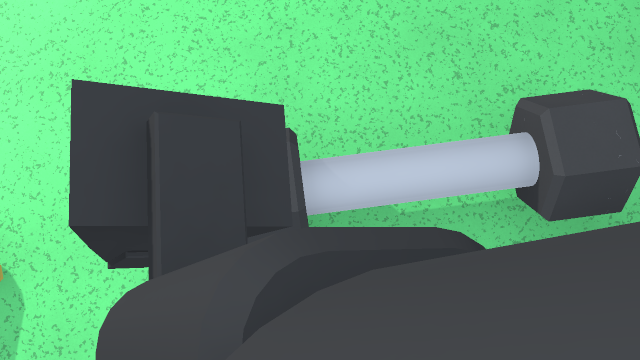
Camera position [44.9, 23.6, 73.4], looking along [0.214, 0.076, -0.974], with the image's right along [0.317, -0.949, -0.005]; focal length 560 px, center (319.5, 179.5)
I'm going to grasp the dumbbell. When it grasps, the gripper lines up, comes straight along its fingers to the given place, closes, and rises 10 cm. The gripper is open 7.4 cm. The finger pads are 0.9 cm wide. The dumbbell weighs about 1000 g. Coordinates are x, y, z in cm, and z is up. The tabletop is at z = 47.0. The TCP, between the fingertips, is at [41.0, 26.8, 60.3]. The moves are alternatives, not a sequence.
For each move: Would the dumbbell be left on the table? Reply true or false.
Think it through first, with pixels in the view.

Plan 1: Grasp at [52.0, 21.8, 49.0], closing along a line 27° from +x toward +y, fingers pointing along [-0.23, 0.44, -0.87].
Open fingertips: [395, 94] and [426, 251]
Their height above the table: 2.0 cm
Way in: clear.
The fingers overlap it by 2.2 cm from their tips.
Width at the pads: 2.3 cm
Once gripped, the pads press on it head-on.
Weight: about 1000 g
Center of mass: [416, 173]
The pads can hold that.
Answer: false

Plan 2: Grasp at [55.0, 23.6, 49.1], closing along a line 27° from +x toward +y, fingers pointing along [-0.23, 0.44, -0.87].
Open fingertips: [376, 25] and [406, 174]
Their height above the table: 2.1 cm
Way in: a finger hits the dumbbell at [445, 163].
Answer: true

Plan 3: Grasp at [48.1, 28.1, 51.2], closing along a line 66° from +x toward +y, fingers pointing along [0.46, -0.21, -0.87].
Open fingertips: [178, 138] and [308, 260]
Their height above the table: 4.2 cm
Way in: clear.
The fingers overlap it by 1.1 cm from their tips.
They meet a corner or a slope.
That's too steep for friction to hold.
Answer: true
